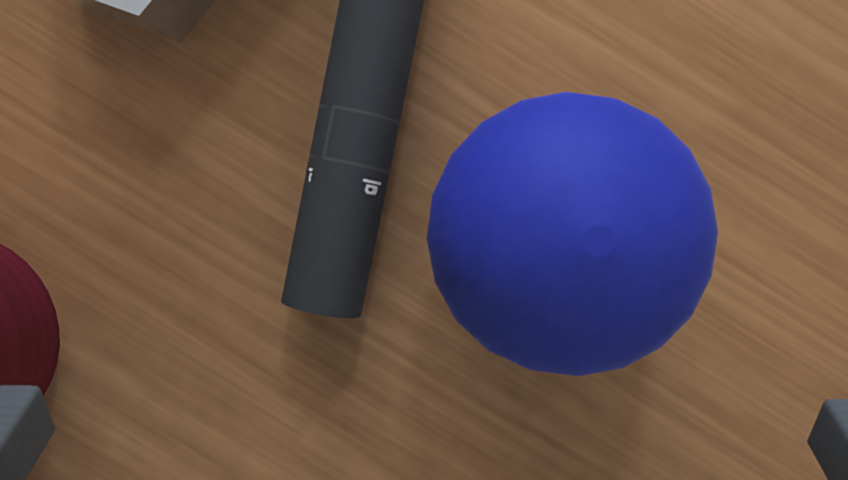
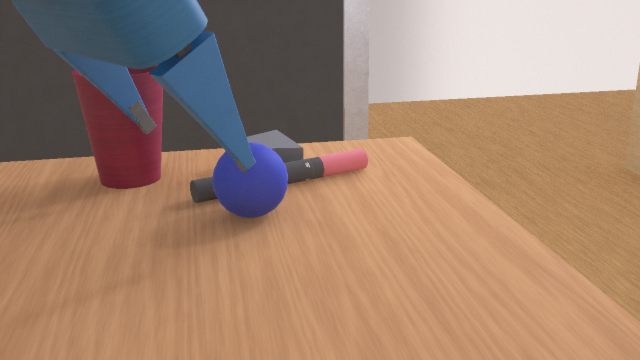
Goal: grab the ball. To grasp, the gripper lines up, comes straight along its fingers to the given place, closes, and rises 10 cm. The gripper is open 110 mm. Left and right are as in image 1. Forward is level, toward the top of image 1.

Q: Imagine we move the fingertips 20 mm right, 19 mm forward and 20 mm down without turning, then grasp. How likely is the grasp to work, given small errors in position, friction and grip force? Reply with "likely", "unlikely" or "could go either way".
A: likely
